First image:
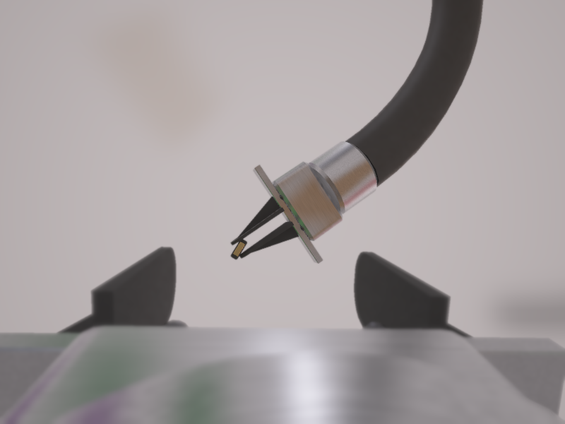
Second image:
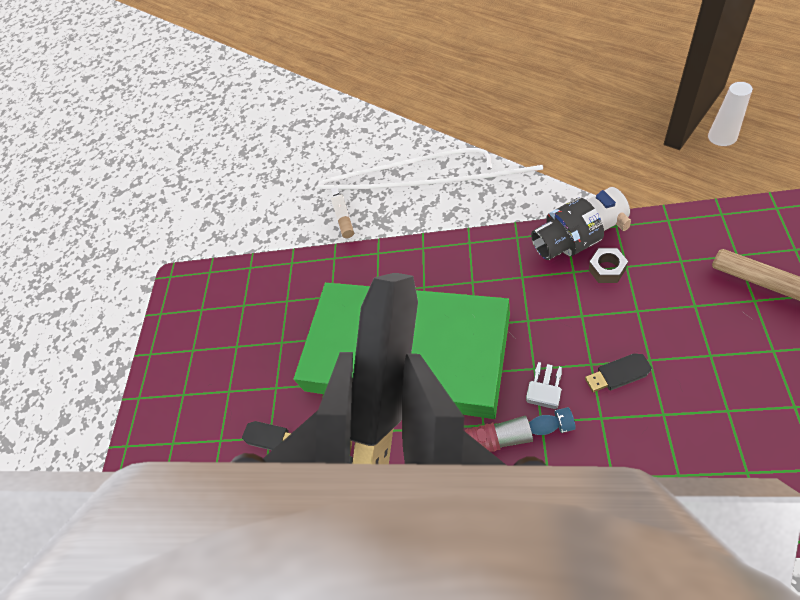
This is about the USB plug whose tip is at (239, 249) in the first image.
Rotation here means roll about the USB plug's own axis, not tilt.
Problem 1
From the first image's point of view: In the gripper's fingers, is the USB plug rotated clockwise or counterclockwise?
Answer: Counterclockwise
